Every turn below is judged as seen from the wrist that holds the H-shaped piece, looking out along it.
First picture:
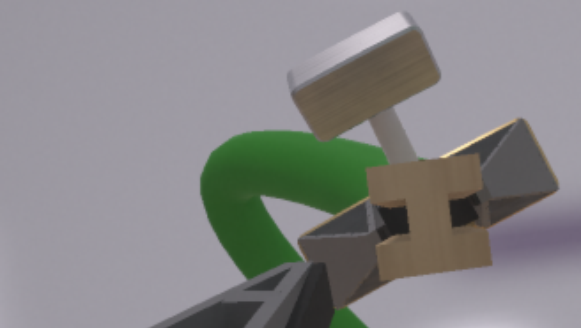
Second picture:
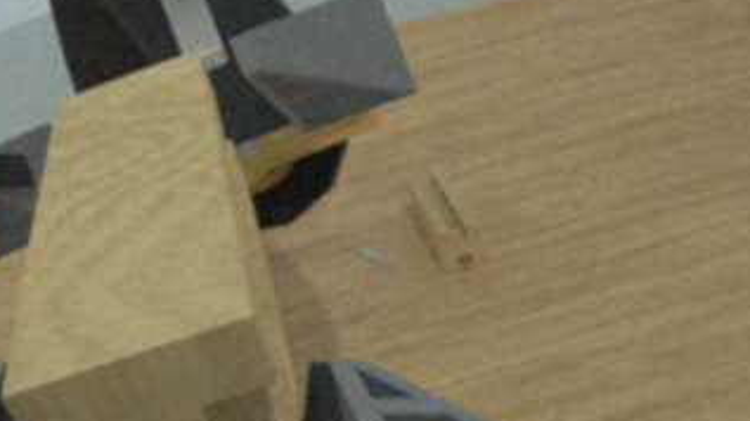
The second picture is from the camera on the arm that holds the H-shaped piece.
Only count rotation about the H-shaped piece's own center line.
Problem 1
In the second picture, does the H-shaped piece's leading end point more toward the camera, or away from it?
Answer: away
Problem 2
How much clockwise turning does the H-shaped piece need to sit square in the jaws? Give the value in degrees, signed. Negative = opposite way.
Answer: 21
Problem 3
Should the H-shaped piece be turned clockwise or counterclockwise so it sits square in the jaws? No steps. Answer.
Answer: clockwise
